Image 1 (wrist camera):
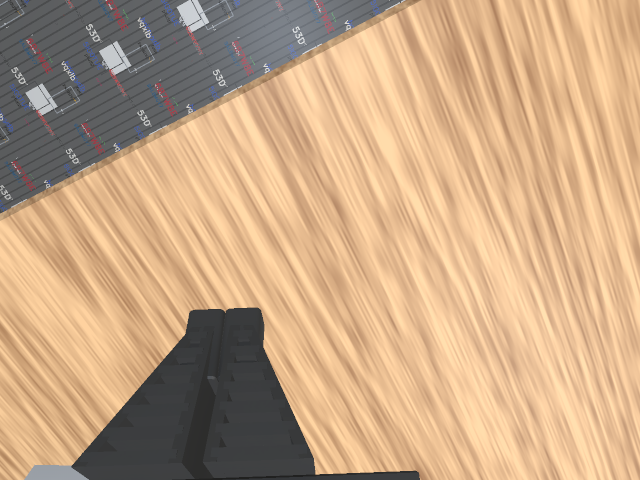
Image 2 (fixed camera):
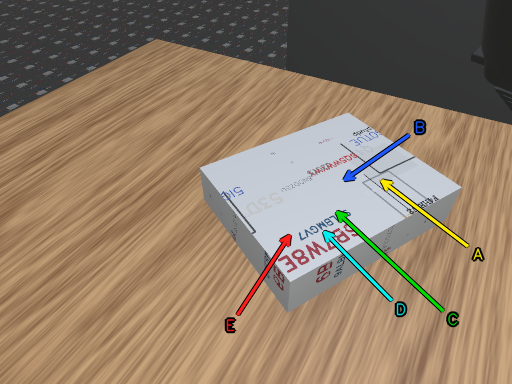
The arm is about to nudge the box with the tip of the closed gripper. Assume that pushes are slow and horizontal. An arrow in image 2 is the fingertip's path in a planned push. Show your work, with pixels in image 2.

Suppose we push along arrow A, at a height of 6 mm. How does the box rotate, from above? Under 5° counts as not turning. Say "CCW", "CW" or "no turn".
Center of mass: (323, 193)
Path: (467, 245) to (382, 181)
Looking along the push, its line passes 42 mm right of the center of mass.
Pushing on the right turns it counterclockwise.
Answer: CCW
